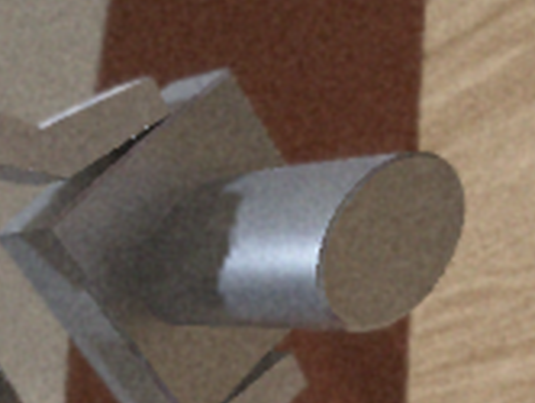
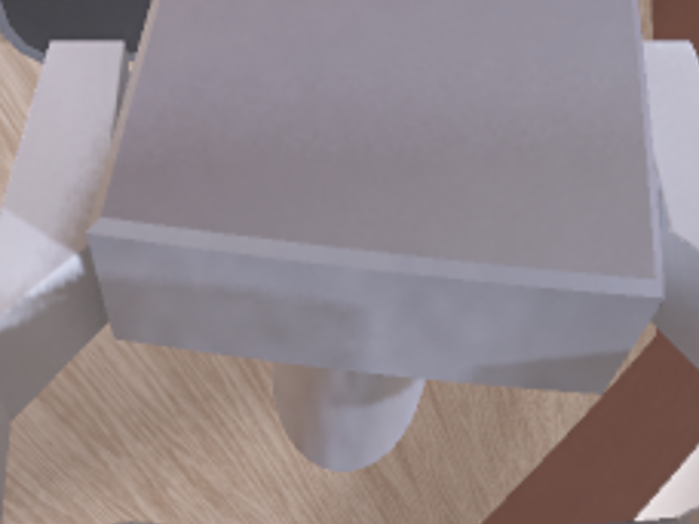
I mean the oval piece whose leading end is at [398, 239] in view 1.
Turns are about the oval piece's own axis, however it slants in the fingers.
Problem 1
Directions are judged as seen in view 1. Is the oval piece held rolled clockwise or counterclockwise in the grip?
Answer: Counterclockwise
